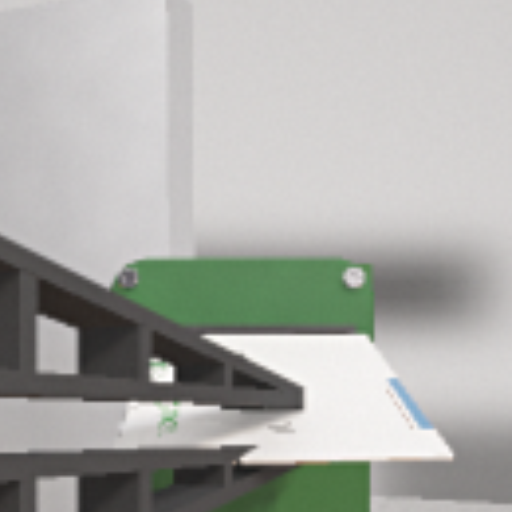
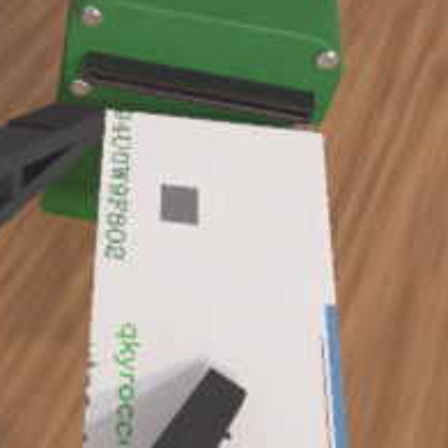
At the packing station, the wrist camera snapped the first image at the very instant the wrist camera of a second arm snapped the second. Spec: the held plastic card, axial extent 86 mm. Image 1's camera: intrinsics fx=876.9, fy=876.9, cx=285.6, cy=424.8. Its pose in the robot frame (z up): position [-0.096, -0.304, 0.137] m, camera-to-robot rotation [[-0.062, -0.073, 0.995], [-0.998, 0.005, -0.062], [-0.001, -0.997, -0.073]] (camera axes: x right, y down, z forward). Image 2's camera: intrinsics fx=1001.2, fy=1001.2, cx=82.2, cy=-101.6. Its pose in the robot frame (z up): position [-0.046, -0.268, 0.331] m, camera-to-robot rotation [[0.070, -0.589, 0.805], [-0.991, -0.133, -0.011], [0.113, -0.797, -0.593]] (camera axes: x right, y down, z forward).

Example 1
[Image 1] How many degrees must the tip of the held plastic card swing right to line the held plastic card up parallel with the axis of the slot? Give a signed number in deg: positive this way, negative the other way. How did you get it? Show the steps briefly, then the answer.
Tip at (257, 336)
50 mm back along its center line: (269, 394)
If it were straight, that would be at (246, 329)
The difference has a component of 23.1 px right
At about 5.14 px/mm, that's 23.1 / 5.14 = 4.5 mm
Its rear end leans asin(4.5 / 50) = 5° that way, so its tip points left
Answer: 5

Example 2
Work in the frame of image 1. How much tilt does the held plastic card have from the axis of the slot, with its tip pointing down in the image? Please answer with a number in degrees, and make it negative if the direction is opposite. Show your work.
Tip at (257, 336)
50 mm back along its center line: (269, 394)
If it were straight, that would be at (246, 329)
The difference has a component of 65.1 px down in the image
At about 5.16 px/mm, that's 65.1 / 5.16 = 12.6 mm
Its rear end leans asin(12.6 / 50) = 15° that way, so its tip points up in the image
Answer: -15

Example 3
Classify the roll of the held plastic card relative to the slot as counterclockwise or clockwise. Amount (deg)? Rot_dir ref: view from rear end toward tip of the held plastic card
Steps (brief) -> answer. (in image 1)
Across its tip, its midline runs from (154, 337) to (359, 335)
Matched to the slot, that would run from (154, 337) to (359, 335)
So it's rolled about 0°
Answer: 0°

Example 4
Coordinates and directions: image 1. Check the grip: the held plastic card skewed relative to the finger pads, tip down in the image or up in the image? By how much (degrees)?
up, 19°
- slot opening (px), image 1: (241, 337)
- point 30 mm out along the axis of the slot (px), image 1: (232, 333)
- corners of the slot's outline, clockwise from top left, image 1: (134, 333), (347, 332), (347, 341), (134, 341)
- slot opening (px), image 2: (197, 96)
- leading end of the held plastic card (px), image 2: (213, 121)
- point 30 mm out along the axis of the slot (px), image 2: (190, 191)
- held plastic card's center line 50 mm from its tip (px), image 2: (215, 332)
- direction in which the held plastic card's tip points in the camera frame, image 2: [0.08, -0.77, 0.63]
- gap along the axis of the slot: 7.5 mm
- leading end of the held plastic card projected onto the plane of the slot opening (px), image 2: (215, 99)
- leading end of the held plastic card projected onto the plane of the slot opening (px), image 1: (258, 337)

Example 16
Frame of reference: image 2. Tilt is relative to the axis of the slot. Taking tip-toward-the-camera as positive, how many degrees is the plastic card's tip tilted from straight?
15 degrees

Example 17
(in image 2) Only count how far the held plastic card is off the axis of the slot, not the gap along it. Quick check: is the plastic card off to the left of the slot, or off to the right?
It's off to the right.
